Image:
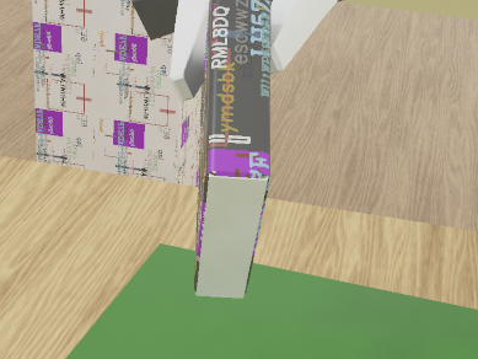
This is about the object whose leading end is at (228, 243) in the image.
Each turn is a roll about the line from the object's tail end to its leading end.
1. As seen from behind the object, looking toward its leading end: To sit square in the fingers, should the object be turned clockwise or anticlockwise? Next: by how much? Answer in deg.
Clockwise, 31°
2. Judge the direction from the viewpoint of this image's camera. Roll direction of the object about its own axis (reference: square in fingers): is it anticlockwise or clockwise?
Clockwise
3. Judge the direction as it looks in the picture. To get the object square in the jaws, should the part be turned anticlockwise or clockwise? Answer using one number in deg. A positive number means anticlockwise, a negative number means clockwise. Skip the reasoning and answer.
31
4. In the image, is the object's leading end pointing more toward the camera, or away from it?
Toward
